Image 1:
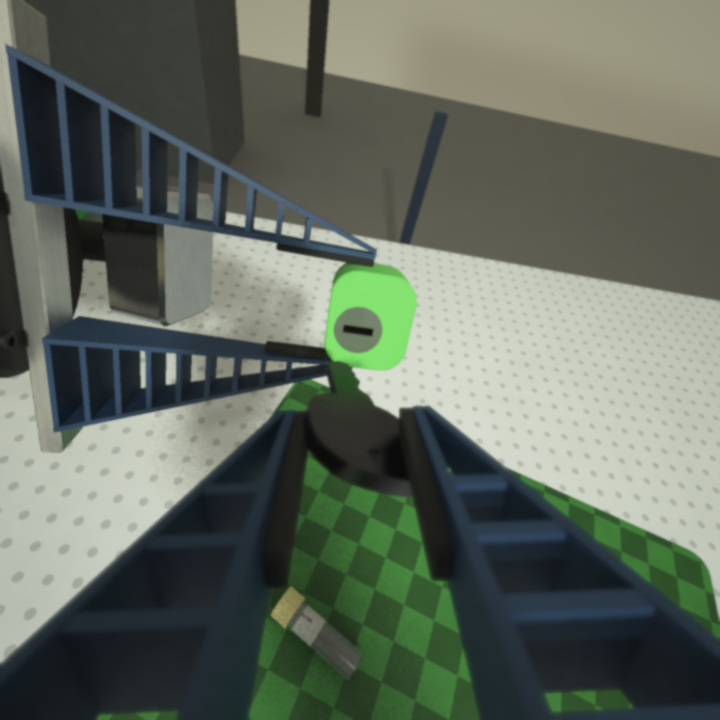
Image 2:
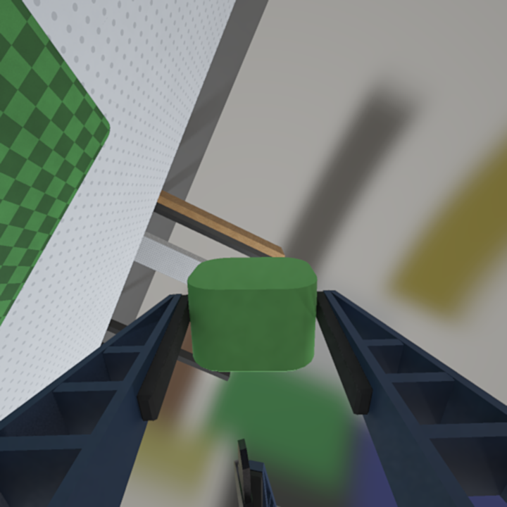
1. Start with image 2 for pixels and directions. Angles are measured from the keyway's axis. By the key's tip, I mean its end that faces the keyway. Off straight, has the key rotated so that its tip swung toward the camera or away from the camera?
Toward the camera
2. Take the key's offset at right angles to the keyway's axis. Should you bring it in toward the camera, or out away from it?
Out away from it
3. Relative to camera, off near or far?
Near
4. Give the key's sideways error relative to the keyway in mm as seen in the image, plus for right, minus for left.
-1.2 mm
